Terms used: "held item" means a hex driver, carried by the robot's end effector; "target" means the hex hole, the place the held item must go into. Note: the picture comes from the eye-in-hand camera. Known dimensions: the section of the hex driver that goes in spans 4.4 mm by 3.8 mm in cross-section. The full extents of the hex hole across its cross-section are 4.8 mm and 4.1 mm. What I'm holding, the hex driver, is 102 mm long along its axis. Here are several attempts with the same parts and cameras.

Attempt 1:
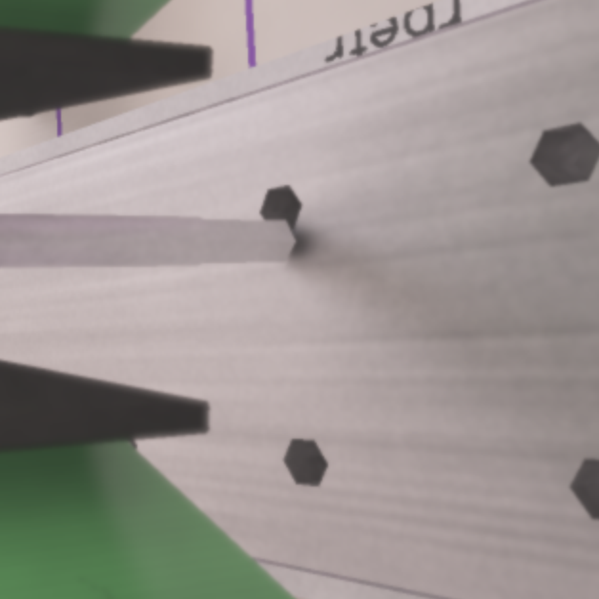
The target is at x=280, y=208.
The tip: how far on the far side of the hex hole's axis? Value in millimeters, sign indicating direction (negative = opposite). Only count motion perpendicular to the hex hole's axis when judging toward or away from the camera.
-0.5
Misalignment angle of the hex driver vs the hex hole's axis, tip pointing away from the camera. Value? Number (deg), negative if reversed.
0.0
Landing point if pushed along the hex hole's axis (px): x=284, y=241

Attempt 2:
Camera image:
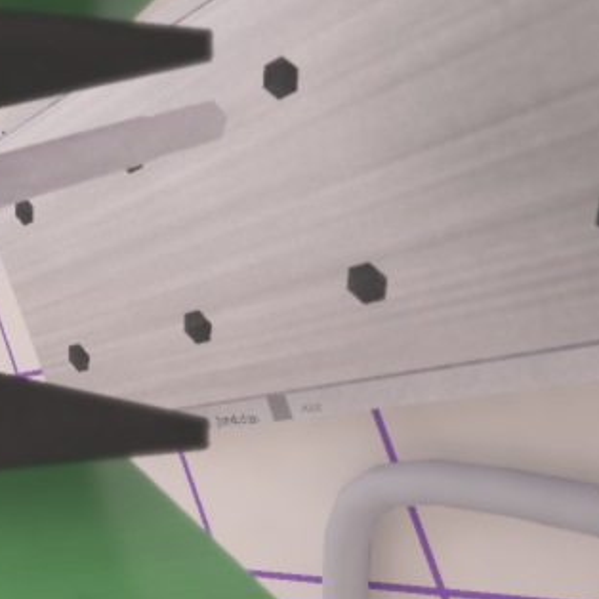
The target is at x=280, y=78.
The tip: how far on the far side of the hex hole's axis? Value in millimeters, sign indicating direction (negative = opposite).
-2.4
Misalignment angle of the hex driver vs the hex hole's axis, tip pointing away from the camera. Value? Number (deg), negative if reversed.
6.4
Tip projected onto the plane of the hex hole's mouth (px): x=305, y=96

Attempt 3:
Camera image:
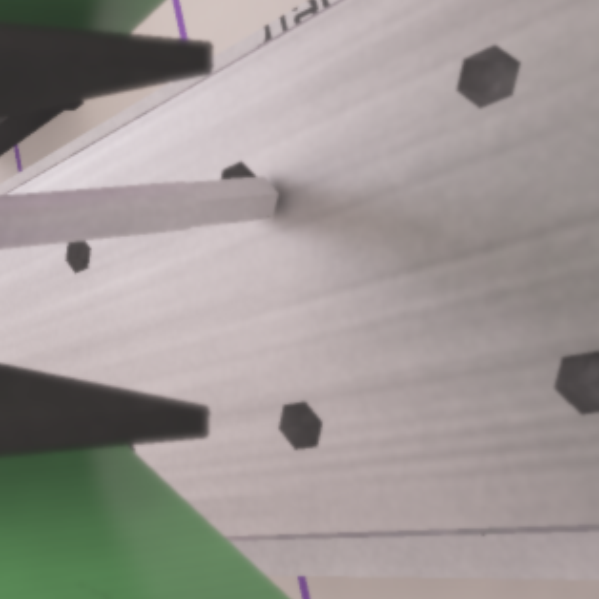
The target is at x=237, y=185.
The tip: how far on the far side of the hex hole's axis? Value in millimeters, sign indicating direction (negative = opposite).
-2.9
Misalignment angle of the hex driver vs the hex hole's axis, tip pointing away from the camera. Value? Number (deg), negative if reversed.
1.0
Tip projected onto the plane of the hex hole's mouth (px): x=262, y=198

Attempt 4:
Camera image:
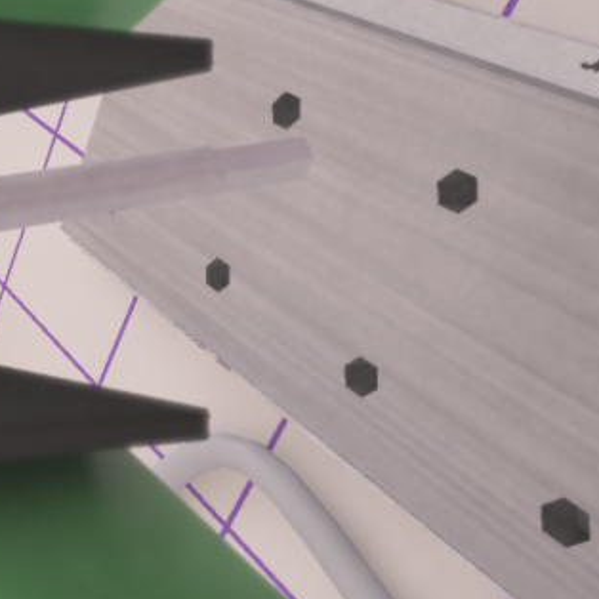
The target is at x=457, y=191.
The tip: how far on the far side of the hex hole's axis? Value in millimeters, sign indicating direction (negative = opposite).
-4.0
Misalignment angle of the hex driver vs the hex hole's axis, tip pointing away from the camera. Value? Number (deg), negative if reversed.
-1.7
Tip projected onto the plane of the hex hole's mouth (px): x=500, y=164

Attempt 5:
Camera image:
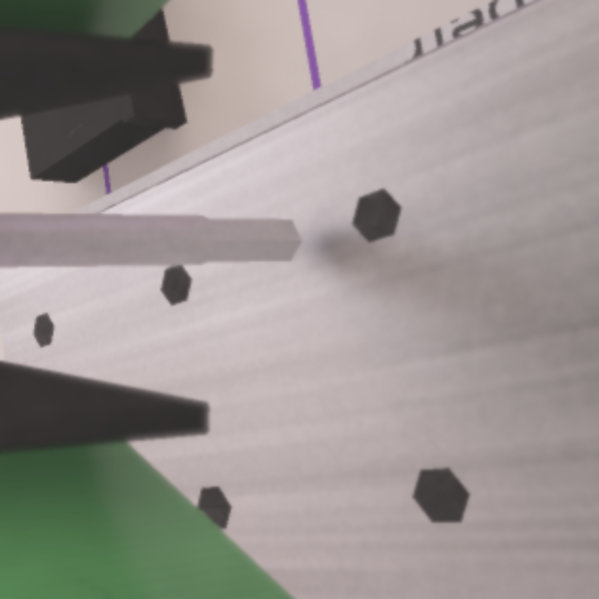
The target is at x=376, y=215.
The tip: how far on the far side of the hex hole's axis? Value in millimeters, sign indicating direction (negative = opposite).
7.1
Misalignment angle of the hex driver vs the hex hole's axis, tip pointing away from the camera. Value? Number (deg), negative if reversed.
0.3
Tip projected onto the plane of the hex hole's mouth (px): x=301, y=241

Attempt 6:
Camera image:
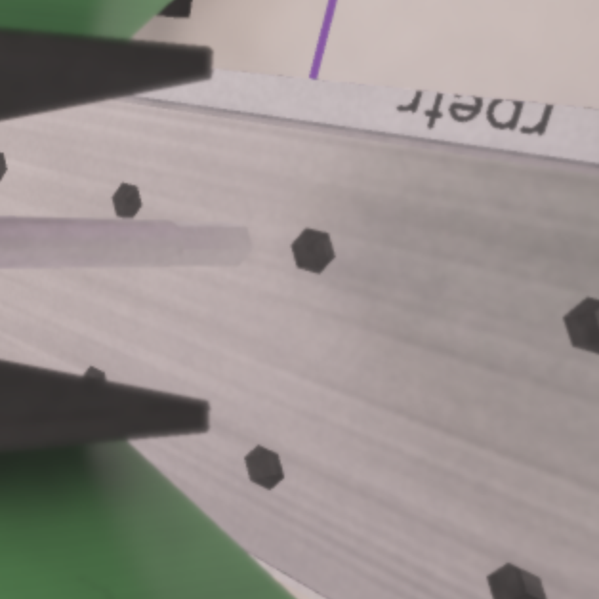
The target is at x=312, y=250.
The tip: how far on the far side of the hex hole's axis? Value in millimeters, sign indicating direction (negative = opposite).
3.1
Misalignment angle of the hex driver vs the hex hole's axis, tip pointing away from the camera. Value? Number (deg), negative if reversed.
0.6
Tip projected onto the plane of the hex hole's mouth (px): x=282, y=241

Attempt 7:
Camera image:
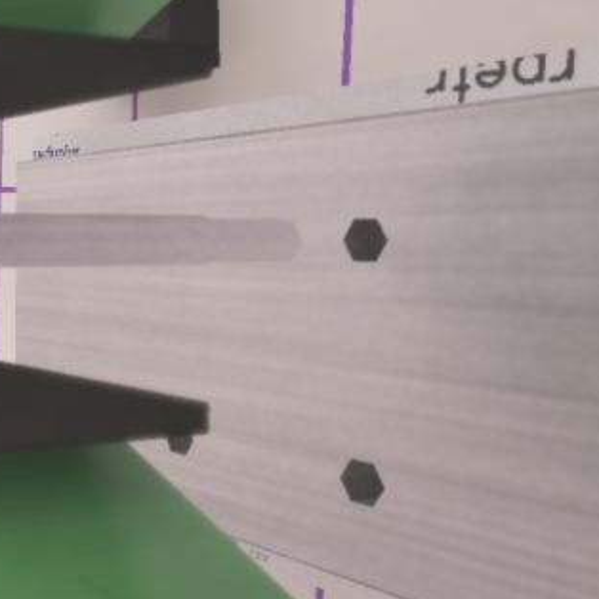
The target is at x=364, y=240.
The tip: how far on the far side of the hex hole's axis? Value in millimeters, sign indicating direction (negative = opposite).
0.0
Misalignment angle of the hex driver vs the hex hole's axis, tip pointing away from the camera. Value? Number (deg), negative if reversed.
0.0
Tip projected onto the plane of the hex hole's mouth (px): x=364, y=240

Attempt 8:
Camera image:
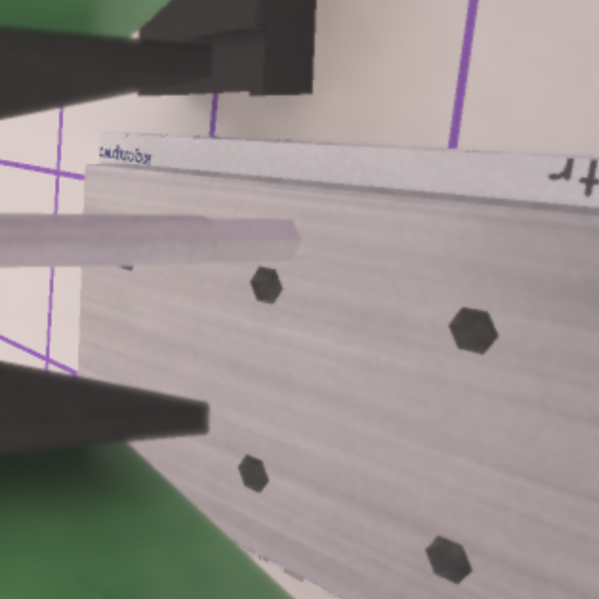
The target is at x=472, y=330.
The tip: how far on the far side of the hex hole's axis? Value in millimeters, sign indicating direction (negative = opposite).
2.9
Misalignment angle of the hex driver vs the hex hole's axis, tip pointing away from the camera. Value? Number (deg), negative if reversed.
0.8
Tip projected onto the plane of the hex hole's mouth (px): x=422, y=226
